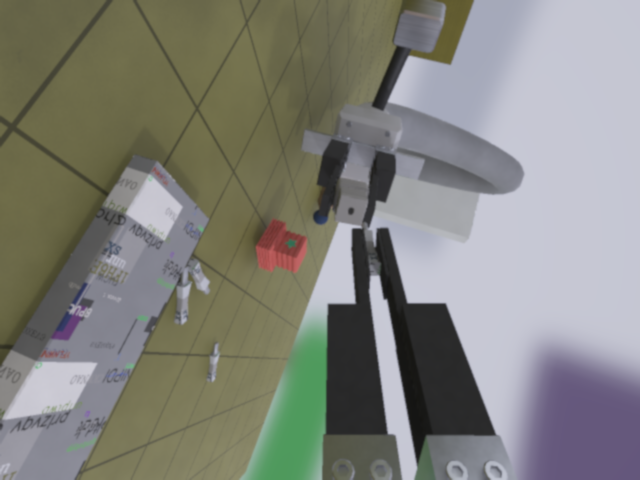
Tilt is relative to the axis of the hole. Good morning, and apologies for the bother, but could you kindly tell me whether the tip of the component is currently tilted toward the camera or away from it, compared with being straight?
Toward
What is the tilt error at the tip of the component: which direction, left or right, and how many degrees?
Left, 3°
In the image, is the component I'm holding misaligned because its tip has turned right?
No
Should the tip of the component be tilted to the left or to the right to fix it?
The tip should be tilted to the right.
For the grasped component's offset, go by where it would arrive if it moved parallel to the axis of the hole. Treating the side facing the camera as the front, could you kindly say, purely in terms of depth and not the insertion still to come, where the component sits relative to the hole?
Behind it
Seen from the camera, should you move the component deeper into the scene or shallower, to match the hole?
Shallower
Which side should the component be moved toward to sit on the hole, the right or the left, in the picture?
left
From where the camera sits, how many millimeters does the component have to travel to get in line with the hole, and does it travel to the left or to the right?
6.4 mm, to the left
